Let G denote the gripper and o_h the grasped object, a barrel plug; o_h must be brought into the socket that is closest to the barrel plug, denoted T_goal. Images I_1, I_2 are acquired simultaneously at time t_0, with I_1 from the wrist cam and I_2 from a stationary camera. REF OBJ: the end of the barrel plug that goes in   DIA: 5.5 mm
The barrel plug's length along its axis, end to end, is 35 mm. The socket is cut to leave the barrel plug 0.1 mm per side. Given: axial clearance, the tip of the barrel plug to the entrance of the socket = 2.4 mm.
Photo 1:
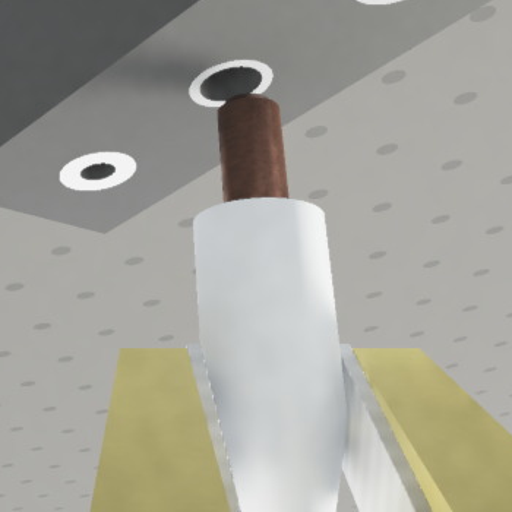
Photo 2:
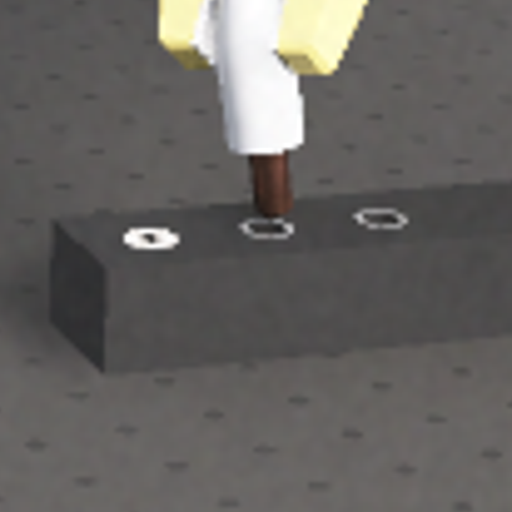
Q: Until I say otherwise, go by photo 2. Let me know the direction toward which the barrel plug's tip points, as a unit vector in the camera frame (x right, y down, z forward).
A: [0.12, 0.89, 0.44]
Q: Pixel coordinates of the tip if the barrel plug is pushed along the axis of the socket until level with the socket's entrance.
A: (274, 229)
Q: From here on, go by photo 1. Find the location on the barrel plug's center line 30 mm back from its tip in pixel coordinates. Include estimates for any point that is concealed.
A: (279, 458)
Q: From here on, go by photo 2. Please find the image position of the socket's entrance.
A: (267, 228)
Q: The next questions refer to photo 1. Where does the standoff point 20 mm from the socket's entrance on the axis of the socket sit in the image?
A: (286, 291)
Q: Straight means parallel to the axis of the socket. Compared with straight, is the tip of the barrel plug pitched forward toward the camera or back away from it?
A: The tip is pitched forward toward the camera.
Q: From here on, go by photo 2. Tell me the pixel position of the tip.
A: (275, 213)
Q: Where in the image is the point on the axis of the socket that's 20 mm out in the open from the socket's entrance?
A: (274, 93)
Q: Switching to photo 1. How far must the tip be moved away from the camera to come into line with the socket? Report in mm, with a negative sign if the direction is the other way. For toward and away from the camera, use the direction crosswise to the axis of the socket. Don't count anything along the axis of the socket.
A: 0.1
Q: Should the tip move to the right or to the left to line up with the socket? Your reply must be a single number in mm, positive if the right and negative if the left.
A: -1.0
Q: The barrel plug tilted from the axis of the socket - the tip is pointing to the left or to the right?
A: right
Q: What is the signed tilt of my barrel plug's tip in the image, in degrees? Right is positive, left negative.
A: 9°
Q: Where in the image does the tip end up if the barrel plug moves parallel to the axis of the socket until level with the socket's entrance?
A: (241, 80)
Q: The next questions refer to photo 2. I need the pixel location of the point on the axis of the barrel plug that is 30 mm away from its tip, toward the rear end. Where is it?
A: (249, 12)
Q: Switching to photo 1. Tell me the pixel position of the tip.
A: (247, 102)
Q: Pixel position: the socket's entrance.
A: (230, 83)
